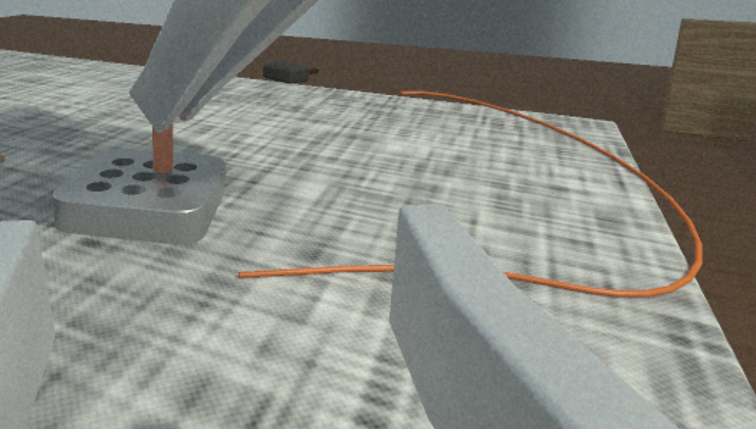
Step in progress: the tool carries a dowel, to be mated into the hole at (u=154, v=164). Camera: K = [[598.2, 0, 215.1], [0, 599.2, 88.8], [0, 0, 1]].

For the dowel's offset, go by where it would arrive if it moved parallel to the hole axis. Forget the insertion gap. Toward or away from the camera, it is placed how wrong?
Too much toward the camera
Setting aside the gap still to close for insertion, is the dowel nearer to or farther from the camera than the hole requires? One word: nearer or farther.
nearer
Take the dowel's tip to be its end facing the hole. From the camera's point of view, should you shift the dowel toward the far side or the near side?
The far side
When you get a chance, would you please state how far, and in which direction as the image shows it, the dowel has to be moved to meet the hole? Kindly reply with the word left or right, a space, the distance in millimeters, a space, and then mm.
left 4.2 mm
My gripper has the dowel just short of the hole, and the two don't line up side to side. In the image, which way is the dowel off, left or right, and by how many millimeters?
Right, 4.2 mm
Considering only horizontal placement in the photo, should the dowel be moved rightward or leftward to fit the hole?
It should be moved leftward.
